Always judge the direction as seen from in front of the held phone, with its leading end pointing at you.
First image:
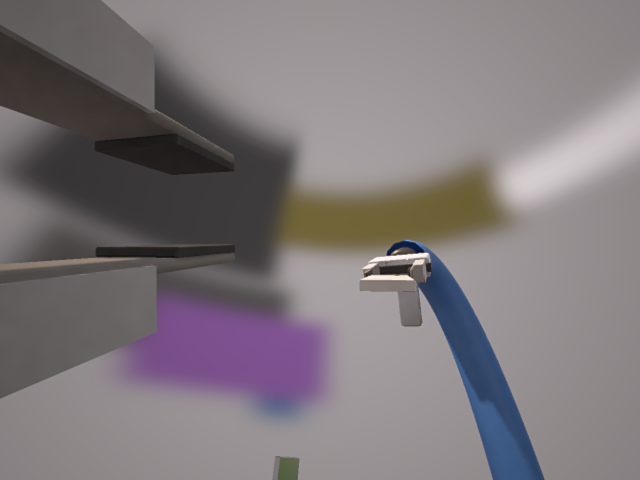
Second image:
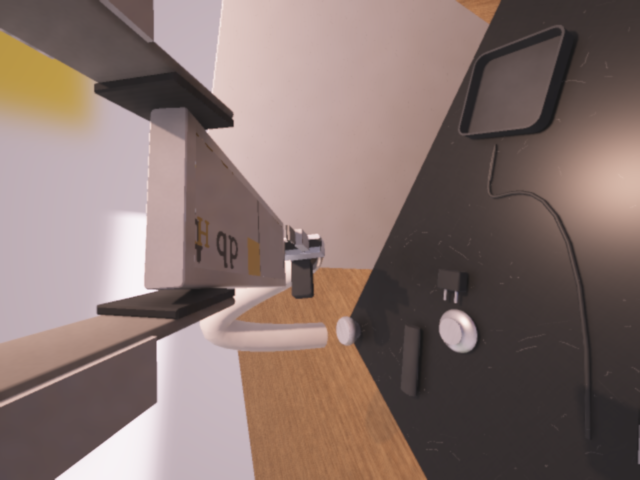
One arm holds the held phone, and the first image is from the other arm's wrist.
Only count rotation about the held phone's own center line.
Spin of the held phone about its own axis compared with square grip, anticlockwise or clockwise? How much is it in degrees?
4 degrees clockwise
